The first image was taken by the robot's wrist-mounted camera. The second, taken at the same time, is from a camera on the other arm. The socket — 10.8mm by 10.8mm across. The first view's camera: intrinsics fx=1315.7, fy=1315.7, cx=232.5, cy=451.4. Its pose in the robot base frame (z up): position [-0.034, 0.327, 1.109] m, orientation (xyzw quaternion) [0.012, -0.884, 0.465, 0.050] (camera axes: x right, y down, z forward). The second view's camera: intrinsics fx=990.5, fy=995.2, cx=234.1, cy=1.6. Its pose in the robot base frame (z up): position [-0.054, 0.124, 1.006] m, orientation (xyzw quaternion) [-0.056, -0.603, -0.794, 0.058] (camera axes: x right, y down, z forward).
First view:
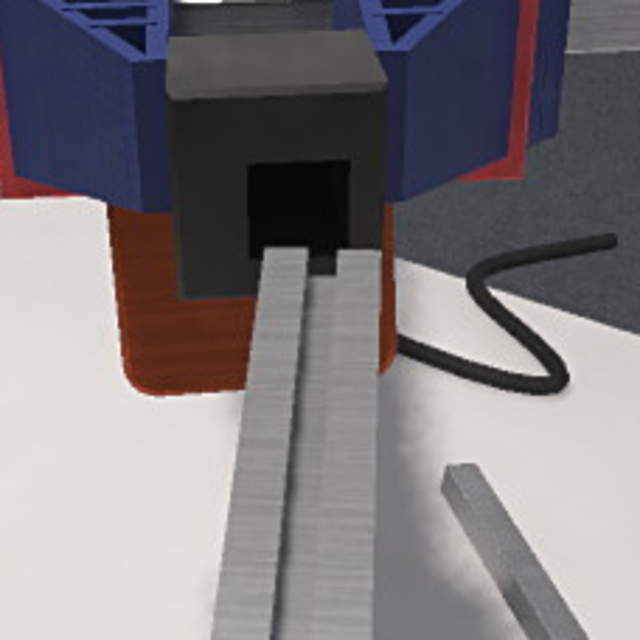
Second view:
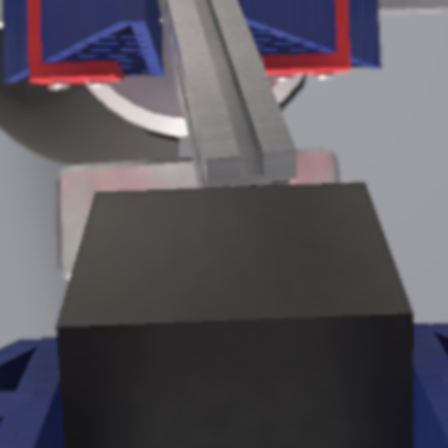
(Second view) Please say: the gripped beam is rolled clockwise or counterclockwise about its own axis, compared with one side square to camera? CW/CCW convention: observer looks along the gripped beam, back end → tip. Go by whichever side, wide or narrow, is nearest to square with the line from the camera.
Counterclockwise

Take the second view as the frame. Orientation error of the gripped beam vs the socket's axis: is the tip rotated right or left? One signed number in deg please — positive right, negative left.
7

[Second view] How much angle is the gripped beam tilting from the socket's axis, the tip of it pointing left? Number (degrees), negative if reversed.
-7

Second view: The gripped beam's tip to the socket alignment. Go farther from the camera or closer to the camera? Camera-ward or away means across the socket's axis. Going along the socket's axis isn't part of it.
Closer

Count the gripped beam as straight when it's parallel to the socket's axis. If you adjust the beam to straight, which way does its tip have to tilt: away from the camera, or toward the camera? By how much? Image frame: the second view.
Toward the camera, 11 degrees
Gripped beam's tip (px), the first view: [322, 296]
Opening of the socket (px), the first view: [298, 211]
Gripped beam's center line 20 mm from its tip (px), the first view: [310, 448]
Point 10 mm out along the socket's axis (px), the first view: [305, 248]
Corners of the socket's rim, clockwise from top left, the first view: [246, 163], [350, 159], [348, 256], [248, 260]
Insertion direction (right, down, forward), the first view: [-0.03, -0.53, 0.85]
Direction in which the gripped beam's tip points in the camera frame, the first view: [0.10, -0.68, 0.73]
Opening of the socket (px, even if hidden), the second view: [258, 292]
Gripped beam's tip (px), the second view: [252, 193]
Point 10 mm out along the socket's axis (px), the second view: [253, 239]
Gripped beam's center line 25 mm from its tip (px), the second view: [220, 86]
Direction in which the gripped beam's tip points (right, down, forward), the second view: [0.15, 0.39, -0.91]
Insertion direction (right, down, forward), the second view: [0.02, 0.22, -0.98]
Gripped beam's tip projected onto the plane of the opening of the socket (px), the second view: [262, 311]
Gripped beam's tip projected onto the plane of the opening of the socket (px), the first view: [301, 195]

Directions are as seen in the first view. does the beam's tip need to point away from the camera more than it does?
yes
